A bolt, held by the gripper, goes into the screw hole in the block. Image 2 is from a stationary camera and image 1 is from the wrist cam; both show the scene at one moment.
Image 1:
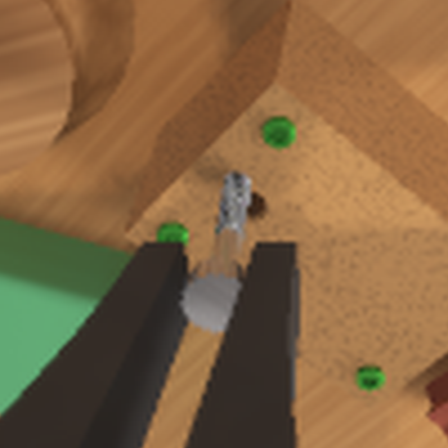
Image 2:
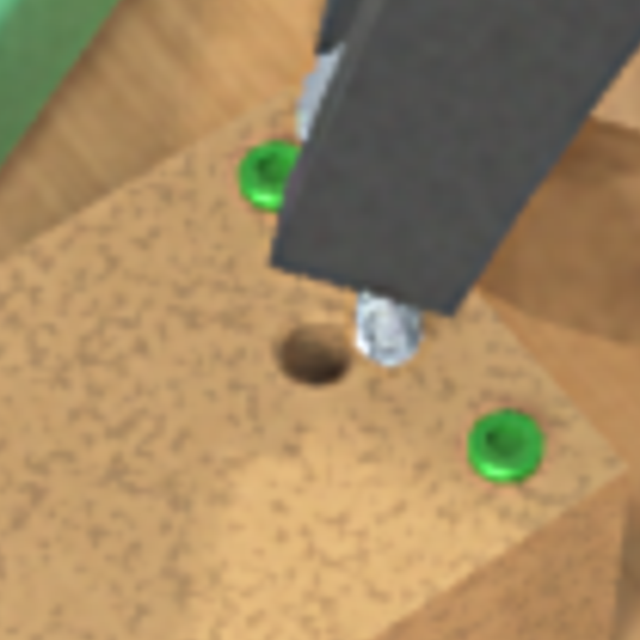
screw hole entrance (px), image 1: (248, 206)
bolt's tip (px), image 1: (237, 182)
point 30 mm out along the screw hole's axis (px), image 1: (224, 337)
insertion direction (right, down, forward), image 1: [0.00, -0.60, 0.80]
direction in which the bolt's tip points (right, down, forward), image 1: [-0.03, -0.60, 0.80]
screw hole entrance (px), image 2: (317, 348)
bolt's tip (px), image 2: (389, 339)
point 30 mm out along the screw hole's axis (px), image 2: (303, 87)
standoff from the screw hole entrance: 0.2 mm
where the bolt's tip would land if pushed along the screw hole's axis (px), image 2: (389, 341)
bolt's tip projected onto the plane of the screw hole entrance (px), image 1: (237, 181)

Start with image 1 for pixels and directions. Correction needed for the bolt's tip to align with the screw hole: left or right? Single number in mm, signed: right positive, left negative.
2.3

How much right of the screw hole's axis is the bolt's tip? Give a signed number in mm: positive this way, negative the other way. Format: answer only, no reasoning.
-2.3

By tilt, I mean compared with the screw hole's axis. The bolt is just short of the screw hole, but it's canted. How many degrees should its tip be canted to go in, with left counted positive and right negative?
-2°

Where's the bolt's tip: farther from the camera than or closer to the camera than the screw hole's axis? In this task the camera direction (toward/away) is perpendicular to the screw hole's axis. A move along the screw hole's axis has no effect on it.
closer

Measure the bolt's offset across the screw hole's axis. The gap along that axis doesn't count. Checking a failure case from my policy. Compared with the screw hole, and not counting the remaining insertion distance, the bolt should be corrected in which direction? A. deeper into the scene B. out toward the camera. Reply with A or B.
A

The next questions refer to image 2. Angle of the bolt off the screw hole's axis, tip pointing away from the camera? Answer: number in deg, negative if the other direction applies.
2
